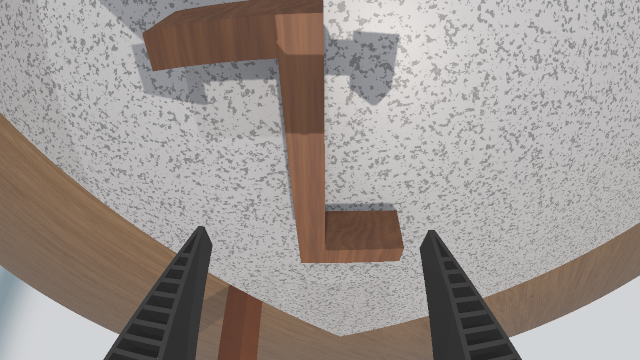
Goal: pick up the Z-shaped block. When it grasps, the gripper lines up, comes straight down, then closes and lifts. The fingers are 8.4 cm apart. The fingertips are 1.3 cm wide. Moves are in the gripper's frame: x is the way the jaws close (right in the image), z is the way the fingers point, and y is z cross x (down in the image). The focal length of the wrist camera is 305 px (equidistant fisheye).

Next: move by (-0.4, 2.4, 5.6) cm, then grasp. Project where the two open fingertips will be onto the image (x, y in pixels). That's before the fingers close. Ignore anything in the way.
(235, 179) and (384, 181)

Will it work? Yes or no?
Yes

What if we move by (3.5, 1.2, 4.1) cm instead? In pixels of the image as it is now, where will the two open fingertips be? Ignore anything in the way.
(302, 185) and (461, 187)

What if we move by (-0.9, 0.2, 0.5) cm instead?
(192, 227) and (399, 232)
